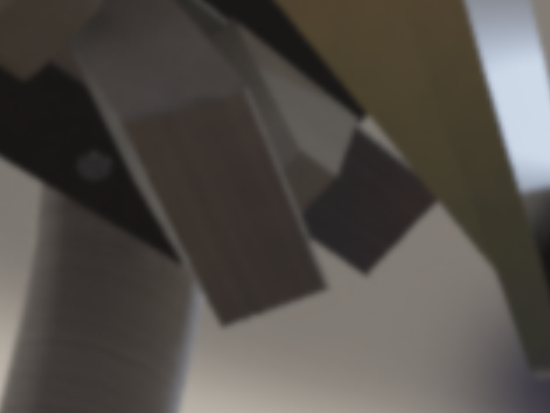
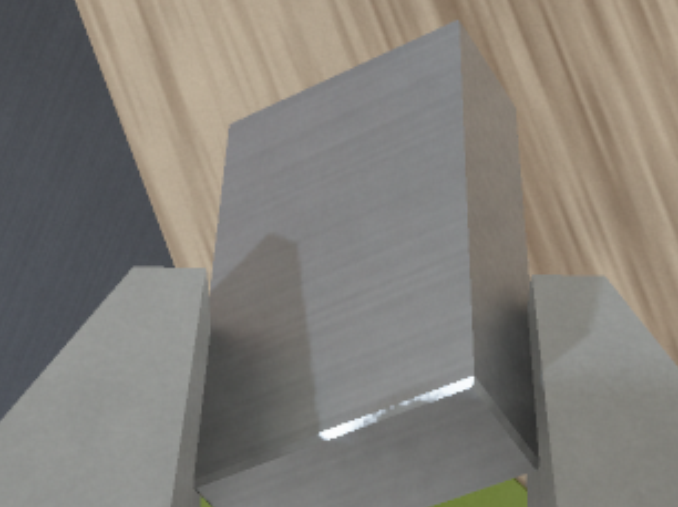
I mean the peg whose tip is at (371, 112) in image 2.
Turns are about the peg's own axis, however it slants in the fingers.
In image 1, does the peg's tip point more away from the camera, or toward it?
Toward
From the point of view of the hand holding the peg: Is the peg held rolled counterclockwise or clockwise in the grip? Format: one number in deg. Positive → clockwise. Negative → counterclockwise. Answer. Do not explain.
-31
